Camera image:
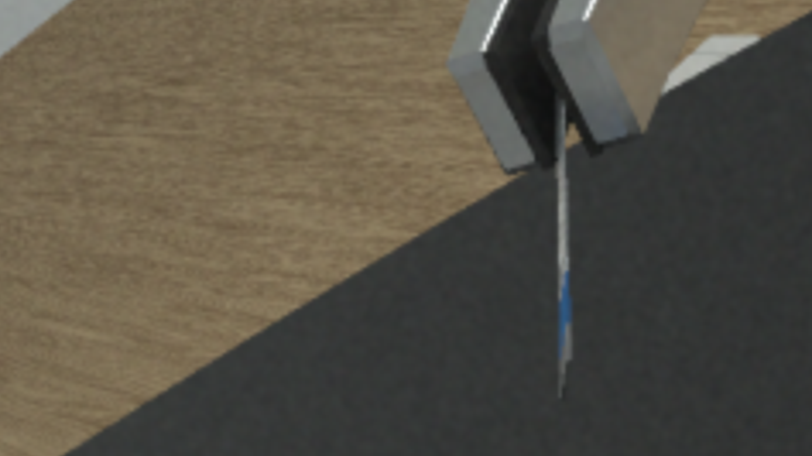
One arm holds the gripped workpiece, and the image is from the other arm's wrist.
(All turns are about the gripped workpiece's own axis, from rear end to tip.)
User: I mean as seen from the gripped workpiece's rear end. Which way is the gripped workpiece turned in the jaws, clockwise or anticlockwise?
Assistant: anticlockwise

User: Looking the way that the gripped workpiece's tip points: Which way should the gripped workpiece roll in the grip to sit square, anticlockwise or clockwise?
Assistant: clockwise

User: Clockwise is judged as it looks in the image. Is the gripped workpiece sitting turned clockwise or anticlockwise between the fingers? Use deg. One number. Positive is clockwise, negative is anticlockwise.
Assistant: 30

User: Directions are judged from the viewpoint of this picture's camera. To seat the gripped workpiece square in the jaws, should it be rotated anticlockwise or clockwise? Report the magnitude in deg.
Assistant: 30 degrees anticlockwise
